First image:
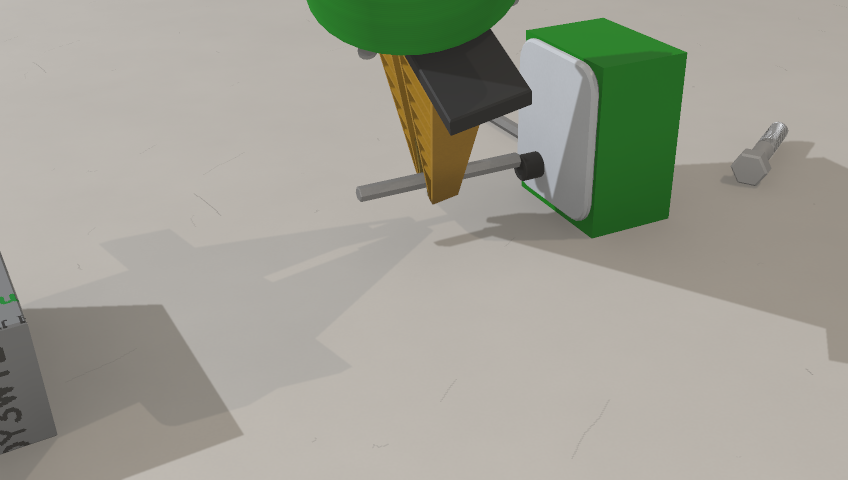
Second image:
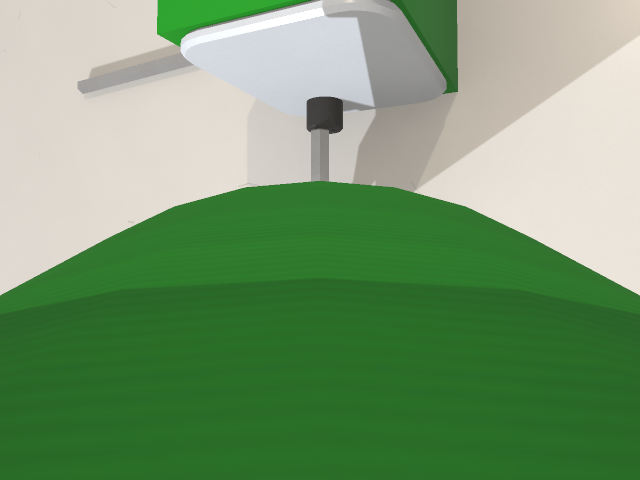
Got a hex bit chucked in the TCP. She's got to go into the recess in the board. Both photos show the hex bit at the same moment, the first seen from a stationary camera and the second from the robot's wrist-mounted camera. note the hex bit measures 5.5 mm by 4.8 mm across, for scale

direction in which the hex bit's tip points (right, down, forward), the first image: [0.91, -0.22, 0.36]
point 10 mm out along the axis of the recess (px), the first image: [495, 173]
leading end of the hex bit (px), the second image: [320, 130]
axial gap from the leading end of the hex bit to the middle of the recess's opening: 1 mm

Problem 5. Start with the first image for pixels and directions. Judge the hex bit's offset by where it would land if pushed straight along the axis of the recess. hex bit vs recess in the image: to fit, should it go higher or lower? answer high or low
low

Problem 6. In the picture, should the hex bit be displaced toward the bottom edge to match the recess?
Yes
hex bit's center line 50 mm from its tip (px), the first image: [392, 187]
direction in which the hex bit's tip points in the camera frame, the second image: [0.00, -1.00, 0.04]
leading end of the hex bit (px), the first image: [518, 159]
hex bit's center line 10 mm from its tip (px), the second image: [320, 168]
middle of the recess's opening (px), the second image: [324, 130]
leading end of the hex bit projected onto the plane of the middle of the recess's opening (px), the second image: [320, 126]
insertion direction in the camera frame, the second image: [0.00, -1.00, 0.04]
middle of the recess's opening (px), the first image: [519, 168]

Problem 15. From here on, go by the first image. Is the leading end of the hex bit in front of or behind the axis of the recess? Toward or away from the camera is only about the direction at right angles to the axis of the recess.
in front

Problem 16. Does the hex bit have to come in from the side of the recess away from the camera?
No

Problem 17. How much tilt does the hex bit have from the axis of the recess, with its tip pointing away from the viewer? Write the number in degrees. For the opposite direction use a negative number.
0
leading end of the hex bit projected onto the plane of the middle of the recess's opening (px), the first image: [520, 158]
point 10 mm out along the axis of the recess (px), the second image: [324, 166]

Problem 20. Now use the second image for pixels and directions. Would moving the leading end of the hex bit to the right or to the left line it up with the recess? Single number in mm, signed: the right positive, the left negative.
1

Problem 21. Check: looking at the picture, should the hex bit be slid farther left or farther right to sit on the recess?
Farther right
